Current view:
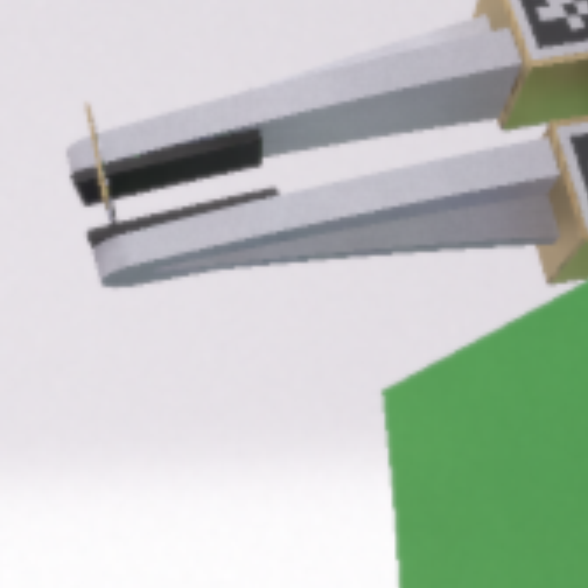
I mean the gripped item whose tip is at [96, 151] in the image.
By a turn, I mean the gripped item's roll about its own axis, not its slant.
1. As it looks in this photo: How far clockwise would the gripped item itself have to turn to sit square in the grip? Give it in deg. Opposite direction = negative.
-5
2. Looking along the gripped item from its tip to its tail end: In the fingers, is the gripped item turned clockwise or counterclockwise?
Clockwise
